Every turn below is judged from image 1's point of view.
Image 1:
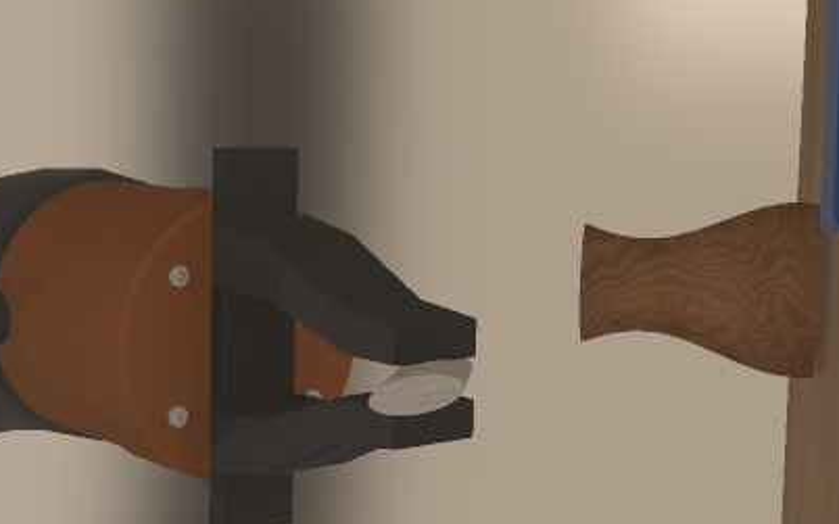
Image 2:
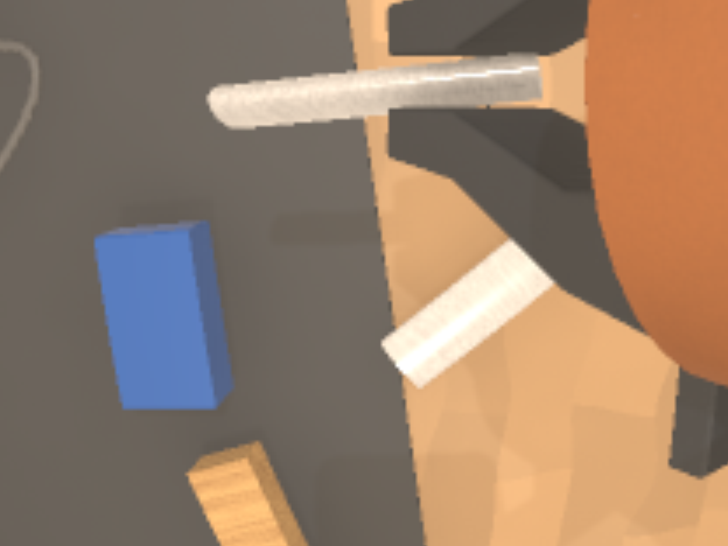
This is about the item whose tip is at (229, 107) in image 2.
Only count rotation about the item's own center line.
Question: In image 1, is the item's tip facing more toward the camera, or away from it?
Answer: toward

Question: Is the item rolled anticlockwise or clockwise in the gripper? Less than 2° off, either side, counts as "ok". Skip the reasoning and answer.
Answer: anticlockwise
